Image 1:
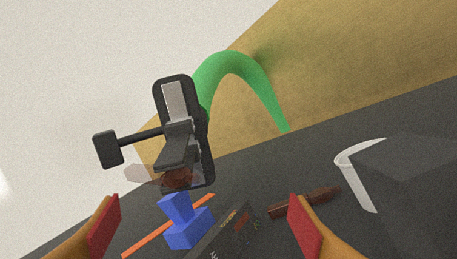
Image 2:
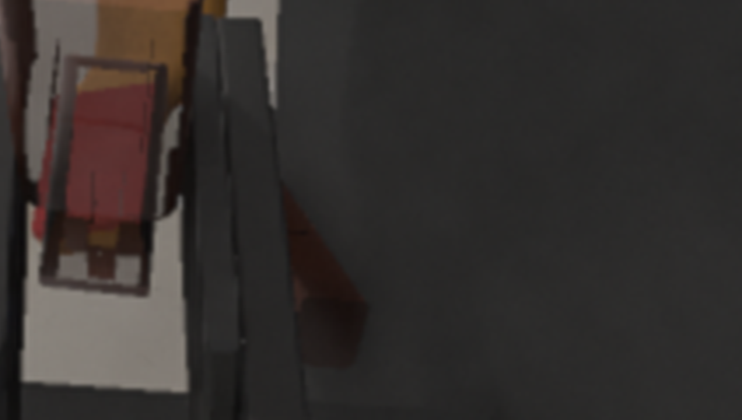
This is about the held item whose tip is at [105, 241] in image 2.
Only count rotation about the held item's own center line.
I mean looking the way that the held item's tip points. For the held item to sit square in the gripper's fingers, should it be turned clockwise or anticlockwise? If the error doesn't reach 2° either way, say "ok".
anticlockwise
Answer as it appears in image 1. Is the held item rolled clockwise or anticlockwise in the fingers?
anticlockwise
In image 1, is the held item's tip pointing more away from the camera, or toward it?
toward
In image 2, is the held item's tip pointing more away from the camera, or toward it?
away
